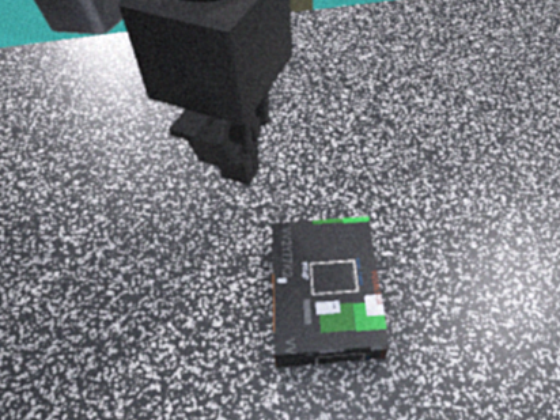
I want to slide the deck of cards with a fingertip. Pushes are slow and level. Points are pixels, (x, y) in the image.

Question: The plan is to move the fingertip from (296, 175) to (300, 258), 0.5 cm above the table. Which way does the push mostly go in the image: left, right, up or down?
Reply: down

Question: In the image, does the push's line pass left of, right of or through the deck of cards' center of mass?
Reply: Left of it

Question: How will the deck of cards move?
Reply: It slides, and turns counterclockwise by about 10° (seen from above).
